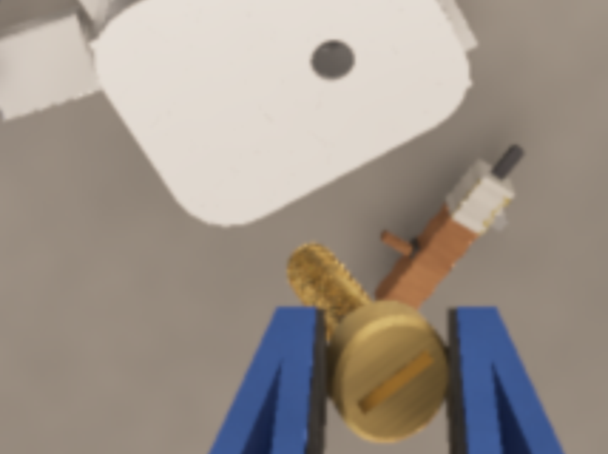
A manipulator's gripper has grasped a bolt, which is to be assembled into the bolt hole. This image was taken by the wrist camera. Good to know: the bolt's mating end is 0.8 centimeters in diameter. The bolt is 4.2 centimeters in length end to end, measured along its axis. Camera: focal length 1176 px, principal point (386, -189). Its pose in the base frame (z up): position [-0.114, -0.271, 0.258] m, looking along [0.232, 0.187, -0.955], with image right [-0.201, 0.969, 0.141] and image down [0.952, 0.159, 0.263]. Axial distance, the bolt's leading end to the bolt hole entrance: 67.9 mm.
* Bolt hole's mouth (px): (332, 60)
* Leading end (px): (310, 267)
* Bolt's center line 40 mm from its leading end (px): (390, 375)
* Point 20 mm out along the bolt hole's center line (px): (342, 107)
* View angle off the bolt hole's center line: 27.8°
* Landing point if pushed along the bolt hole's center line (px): (284, 63)
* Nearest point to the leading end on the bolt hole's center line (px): (375, 261)
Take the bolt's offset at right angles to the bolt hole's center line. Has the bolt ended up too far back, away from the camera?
No
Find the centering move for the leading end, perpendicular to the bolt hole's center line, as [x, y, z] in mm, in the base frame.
[-2.0, 9.9, 0.0]
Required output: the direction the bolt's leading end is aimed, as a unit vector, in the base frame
[0.32, -0.12, -0.94]
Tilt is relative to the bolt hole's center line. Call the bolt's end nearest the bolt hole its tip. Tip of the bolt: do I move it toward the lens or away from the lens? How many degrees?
Toward the lens, 15.6°
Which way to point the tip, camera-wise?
Toward the camera.
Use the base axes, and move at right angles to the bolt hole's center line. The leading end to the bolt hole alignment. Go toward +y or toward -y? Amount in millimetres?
+y, 10 mm
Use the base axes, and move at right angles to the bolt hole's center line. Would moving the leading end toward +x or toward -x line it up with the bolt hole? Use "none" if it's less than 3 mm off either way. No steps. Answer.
none
